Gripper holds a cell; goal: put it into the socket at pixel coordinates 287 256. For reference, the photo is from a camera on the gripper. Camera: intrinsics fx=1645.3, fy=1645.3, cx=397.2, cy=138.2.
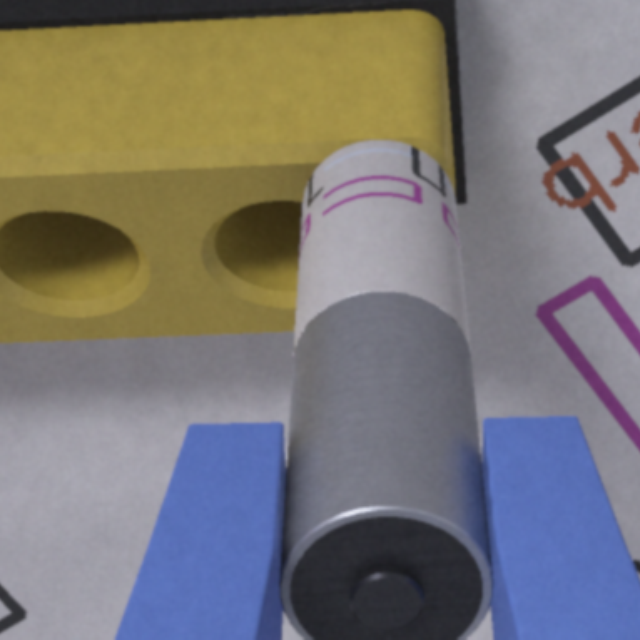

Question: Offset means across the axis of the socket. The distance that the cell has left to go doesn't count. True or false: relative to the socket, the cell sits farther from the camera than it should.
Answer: False
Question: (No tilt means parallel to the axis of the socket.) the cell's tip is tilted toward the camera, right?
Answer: no
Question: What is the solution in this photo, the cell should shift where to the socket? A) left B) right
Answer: A
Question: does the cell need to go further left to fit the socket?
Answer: yes
